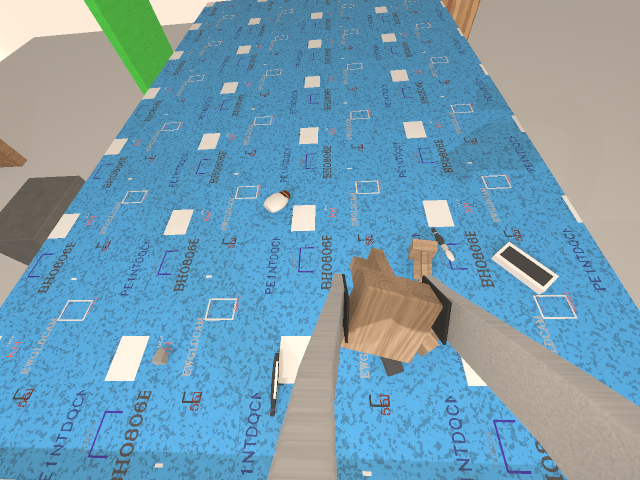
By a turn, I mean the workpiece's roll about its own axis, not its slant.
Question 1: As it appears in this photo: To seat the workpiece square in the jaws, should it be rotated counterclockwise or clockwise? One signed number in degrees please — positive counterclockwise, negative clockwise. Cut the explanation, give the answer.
+16
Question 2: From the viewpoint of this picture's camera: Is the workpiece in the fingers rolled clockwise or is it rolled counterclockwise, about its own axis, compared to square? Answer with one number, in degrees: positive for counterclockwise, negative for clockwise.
-16
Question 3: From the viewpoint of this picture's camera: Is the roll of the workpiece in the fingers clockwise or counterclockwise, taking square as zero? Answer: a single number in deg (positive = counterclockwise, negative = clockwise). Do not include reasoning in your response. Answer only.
-16
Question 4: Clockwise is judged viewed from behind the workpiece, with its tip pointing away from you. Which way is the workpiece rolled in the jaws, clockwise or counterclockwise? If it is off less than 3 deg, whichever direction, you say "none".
clockwise
